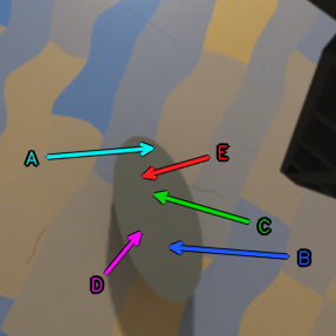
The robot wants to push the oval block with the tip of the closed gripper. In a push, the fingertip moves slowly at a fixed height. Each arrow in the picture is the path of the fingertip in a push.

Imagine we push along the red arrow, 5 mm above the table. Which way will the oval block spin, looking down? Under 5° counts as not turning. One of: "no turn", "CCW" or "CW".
CCW
